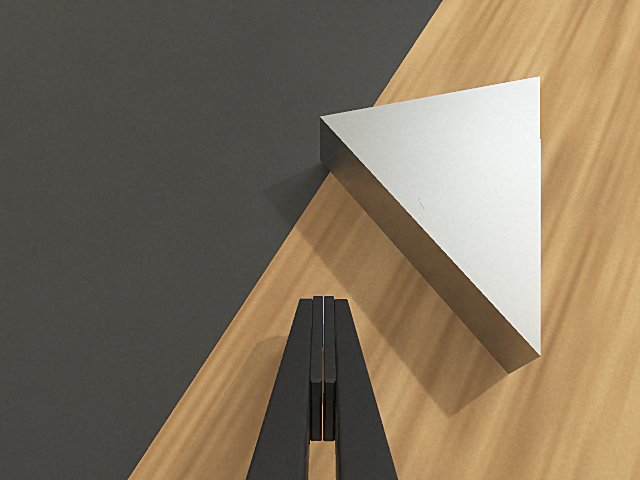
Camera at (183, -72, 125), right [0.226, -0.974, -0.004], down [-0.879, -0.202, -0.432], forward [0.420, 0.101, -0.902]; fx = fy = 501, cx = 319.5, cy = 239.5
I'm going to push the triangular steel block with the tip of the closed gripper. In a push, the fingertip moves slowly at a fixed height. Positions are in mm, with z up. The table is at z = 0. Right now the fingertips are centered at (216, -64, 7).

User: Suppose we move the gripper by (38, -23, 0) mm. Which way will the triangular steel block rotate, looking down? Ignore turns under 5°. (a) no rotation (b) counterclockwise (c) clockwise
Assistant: a

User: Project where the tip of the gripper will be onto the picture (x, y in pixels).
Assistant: (436, 206)
